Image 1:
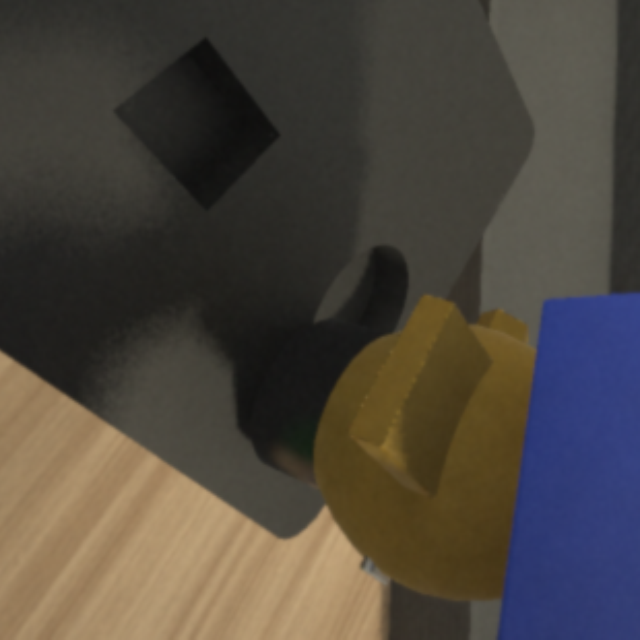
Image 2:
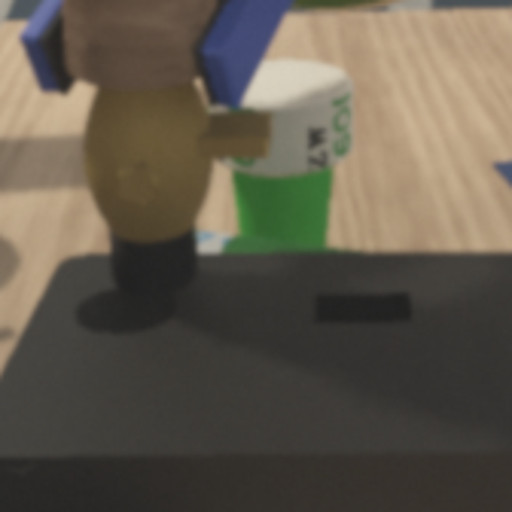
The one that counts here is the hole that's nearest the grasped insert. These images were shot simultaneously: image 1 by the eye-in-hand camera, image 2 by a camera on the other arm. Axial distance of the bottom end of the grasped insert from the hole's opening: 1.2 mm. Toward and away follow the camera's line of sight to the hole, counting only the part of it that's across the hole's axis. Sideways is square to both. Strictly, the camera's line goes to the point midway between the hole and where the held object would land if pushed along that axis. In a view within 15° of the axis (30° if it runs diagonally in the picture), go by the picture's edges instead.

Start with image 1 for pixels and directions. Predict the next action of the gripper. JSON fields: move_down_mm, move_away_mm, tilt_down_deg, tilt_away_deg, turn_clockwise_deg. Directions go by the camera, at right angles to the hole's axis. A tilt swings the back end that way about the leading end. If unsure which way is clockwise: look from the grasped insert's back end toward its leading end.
{"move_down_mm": -7.8, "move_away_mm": 4.1, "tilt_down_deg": 4, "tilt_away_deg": 0, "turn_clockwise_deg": 0}
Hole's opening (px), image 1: (363, 311)
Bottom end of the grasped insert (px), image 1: (304, 386)
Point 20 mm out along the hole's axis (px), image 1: (504, 371)
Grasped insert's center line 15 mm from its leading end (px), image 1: (420, 431)
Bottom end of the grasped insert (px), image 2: (155, 274)
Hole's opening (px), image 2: (126, 309)
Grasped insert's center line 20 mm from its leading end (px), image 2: (149, 145)
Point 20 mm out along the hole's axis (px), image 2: (121, 172)
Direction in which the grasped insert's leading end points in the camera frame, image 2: [-0.01, 0.96, 0.27]
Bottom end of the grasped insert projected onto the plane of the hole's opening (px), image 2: (155, 281)
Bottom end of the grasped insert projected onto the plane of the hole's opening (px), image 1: (296, 382)

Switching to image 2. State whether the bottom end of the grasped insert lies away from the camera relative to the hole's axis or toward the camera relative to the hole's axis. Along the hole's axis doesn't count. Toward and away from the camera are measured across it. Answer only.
Away

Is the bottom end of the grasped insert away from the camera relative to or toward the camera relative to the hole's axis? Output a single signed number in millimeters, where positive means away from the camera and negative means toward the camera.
7.8
